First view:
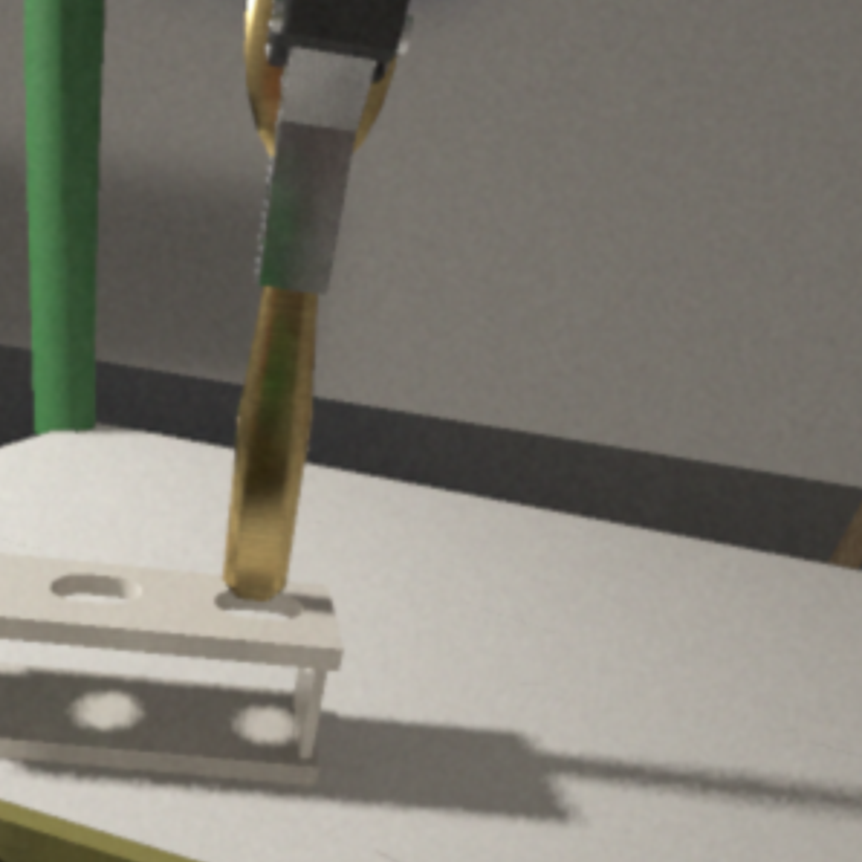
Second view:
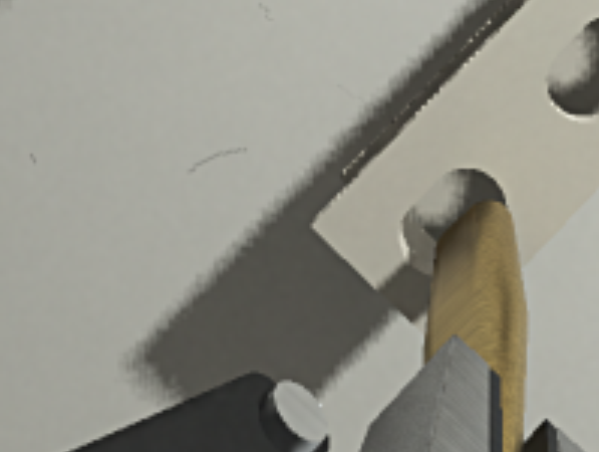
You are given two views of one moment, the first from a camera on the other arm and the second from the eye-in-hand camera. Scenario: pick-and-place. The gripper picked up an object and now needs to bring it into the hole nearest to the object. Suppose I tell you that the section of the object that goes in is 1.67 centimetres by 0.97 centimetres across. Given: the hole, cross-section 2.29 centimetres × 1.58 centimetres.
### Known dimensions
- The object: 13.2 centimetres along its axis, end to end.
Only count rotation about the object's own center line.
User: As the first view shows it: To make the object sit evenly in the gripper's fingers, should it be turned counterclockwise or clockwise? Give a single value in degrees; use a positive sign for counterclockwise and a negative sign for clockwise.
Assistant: 4

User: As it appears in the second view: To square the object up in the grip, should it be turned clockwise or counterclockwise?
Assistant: counterclockwise
